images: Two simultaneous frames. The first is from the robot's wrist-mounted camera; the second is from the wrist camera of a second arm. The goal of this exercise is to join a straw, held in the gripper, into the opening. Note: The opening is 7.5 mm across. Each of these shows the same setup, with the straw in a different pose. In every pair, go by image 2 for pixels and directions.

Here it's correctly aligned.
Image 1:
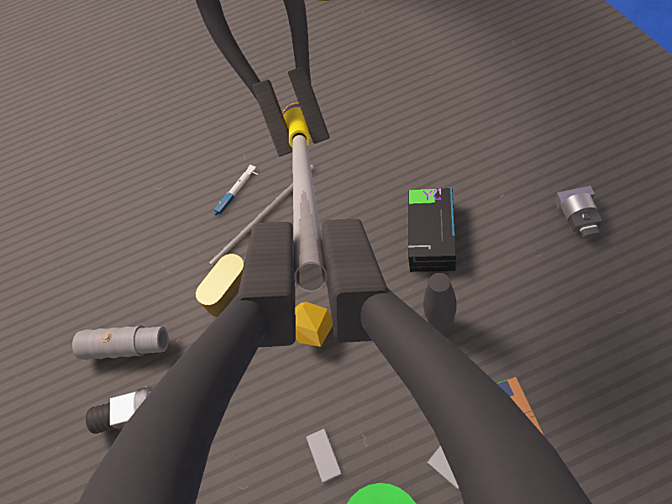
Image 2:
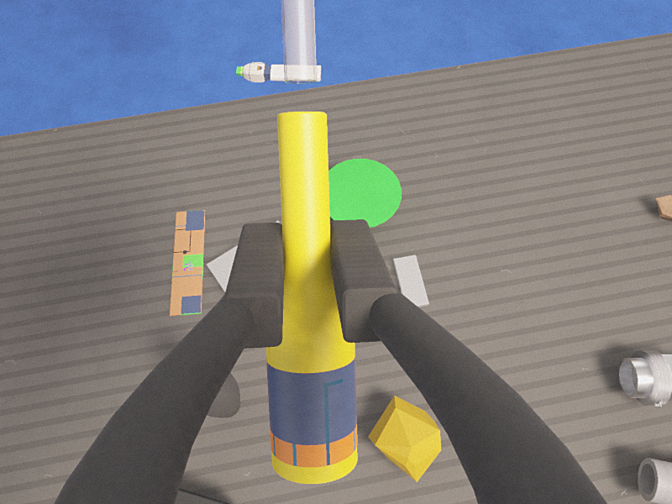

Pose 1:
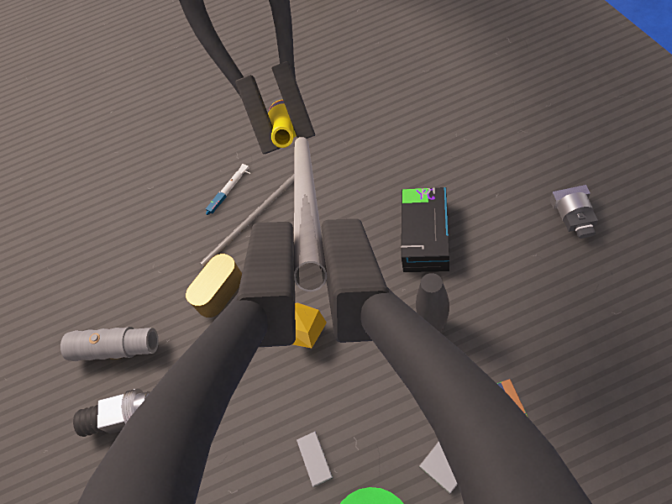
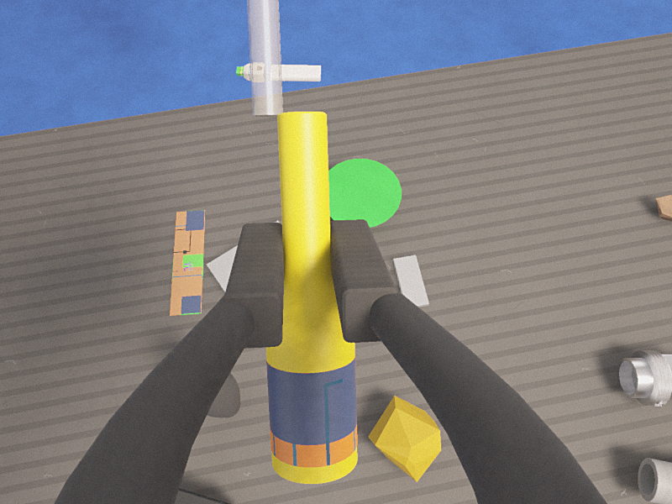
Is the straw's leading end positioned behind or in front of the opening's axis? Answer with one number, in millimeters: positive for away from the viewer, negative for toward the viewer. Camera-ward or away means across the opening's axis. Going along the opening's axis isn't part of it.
6.5
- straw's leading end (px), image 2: [267, 115]
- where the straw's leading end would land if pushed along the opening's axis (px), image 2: [267, 116]

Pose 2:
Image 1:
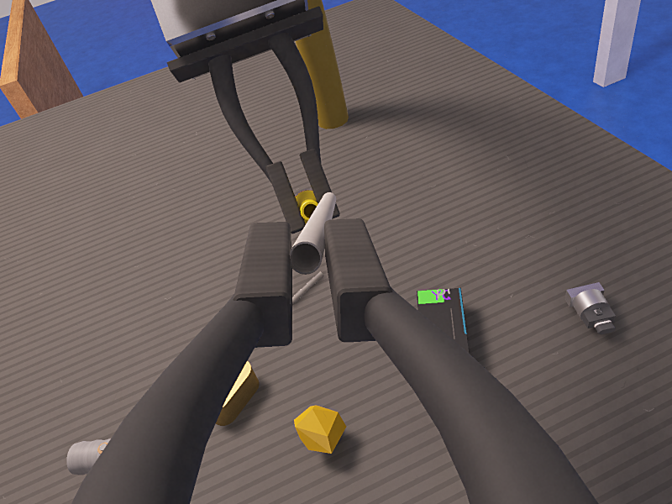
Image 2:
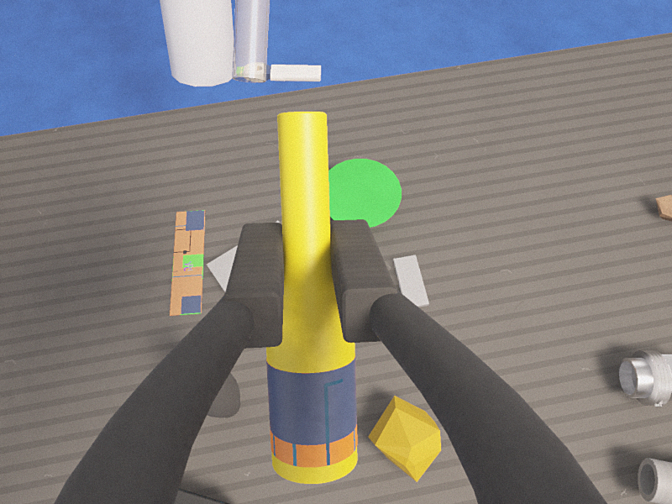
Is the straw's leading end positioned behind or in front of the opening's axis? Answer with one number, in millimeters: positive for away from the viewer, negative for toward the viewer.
-2.2
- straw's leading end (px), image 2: [249, 80]
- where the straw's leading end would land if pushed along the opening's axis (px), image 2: [250, 113]

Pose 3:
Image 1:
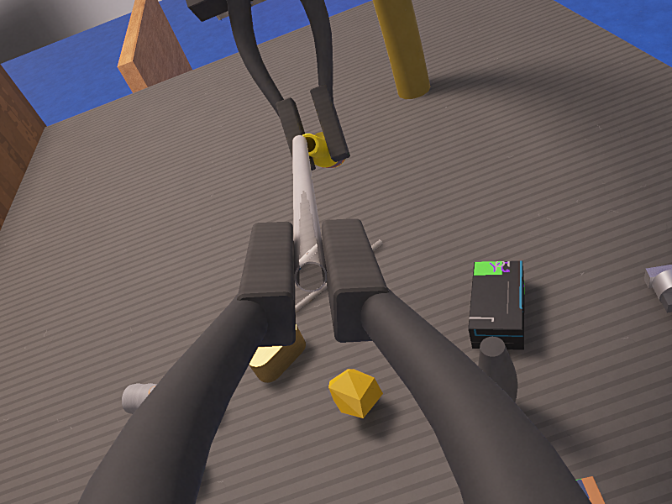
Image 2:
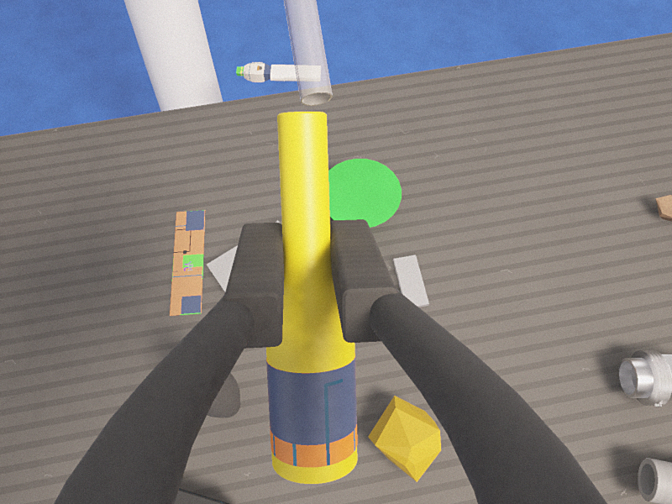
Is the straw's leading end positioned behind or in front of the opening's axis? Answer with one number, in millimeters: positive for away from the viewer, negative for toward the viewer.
-2.0
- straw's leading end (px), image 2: [316, 99]
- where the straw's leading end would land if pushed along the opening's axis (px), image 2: [317, 112]

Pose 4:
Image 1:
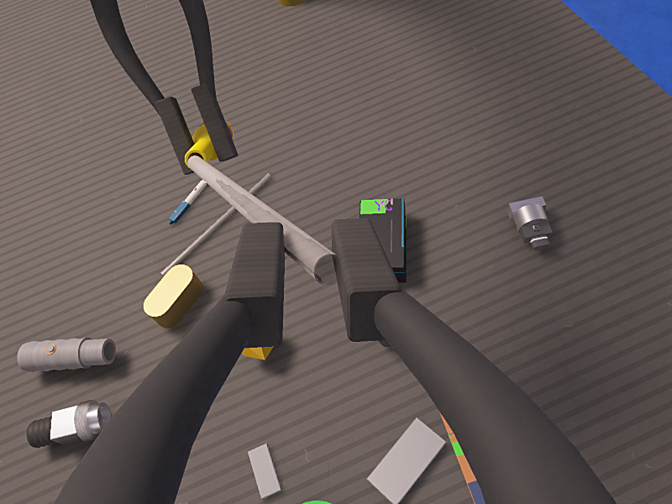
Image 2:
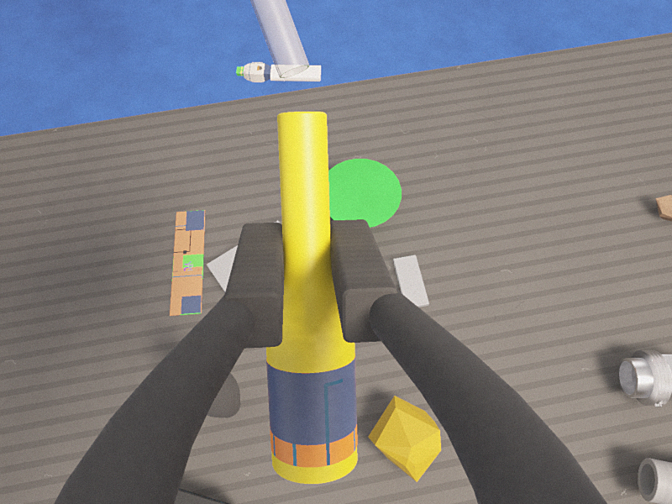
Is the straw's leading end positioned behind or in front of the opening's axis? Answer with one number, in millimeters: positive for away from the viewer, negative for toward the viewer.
0.2
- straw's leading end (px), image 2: [294, 71]
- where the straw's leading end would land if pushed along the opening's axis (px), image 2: [296, 113]

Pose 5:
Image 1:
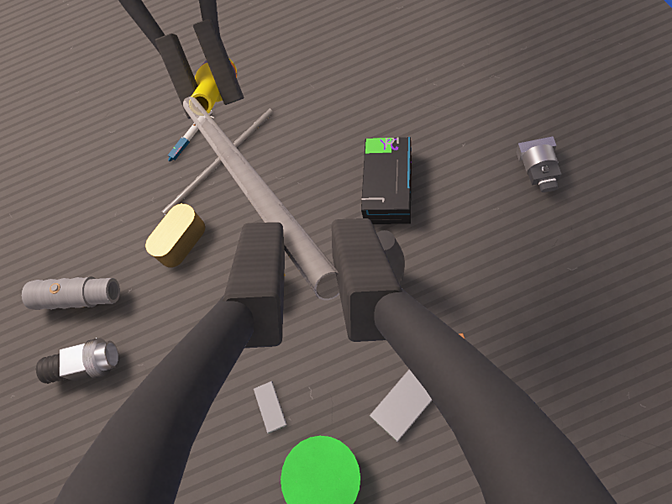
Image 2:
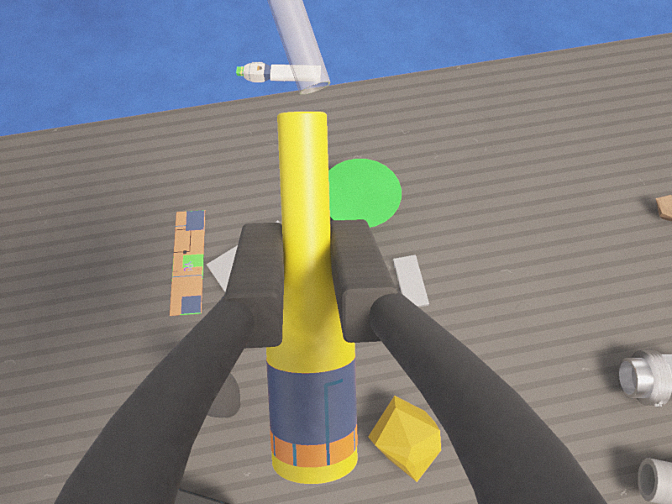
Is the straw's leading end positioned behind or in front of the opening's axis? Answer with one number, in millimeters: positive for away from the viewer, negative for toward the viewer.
-2.2
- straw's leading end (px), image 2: [315, 88]
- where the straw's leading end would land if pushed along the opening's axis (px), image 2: [315, 112]
